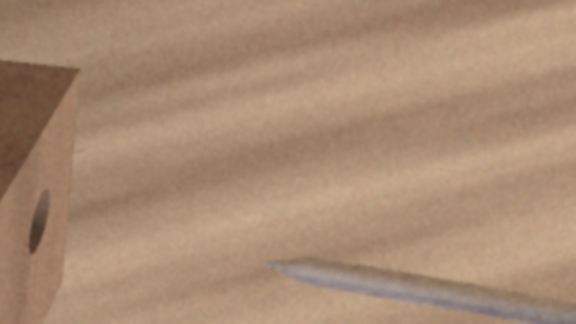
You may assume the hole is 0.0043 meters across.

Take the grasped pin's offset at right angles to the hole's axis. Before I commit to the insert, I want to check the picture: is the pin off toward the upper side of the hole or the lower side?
It's off toward the lower side in the picture.
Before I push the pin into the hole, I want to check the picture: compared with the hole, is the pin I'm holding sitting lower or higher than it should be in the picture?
lower
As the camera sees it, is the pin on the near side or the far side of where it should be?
the far side
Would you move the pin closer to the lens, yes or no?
Yes
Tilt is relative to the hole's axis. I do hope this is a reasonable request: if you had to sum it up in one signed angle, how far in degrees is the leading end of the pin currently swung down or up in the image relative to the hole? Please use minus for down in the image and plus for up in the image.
+5°
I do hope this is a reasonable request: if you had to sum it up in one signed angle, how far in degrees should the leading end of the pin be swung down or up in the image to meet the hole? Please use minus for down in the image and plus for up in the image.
-5°
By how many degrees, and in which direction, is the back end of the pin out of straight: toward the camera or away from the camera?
9°, toward the camera
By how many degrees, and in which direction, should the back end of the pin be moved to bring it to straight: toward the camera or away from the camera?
9°, away from the camera
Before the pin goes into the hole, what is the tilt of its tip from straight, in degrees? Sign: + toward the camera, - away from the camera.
-9°
